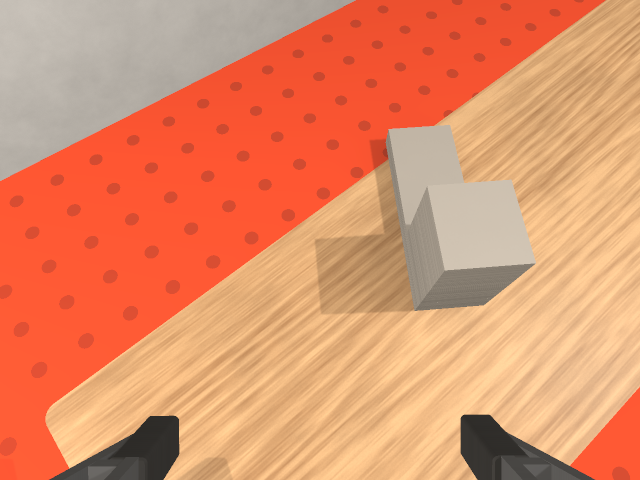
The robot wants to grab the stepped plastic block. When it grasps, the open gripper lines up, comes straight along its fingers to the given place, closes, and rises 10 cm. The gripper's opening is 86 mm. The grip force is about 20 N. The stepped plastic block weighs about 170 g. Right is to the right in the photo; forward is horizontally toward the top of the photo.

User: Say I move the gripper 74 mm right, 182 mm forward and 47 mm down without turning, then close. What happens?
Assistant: The fingers miss it, and close on air.
